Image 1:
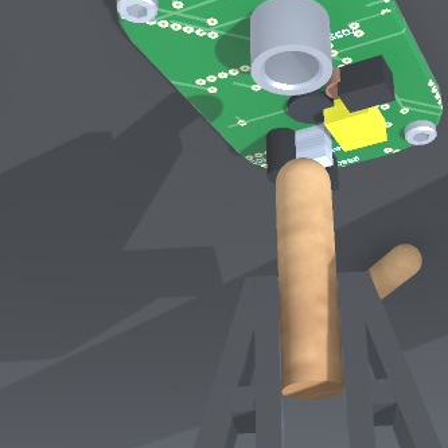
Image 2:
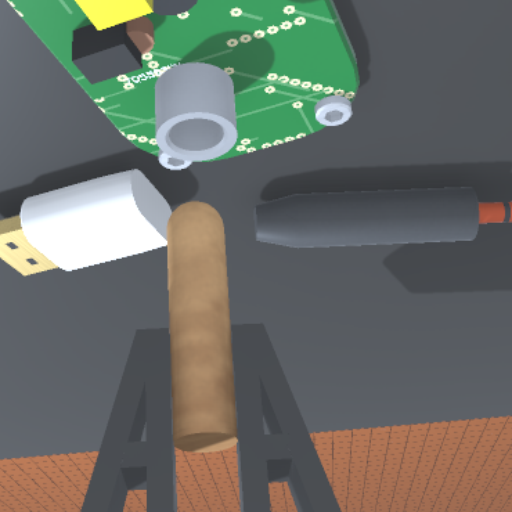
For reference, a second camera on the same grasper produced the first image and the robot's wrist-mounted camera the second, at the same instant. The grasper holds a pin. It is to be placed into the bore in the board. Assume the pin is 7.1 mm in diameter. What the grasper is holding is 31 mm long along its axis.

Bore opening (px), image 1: (291, 70)
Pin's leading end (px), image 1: (302, 162)
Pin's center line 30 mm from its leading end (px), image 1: (312, 384)
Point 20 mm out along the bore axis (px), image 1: (297, 201)
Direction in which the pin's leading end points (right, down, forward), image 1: [-0.06, -0.88, 0.46]
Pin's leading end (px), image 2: (194, 206)
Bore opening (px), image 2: (196, 137)
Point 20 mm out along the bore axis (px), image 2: (203, 268)
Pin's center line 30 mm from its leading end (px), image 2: (205, 436)
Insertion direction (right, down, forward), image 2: [-0.06, -0.88, 0.46]
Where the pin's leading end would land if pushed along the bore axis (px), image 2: (190, 124)
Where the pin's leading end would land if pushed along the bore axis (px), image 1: (298, 83)
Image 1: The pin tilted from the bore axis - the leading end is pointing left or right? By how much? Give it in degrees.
0°
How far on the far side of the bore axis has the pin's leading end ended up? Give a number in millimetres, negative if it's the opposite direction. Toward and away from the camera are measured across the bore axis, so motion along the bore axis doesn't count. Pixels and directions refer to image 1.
2.9
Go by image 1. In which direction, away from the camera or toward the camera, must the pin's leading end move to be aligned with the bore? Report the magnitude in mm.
Toward, 2.9 mm
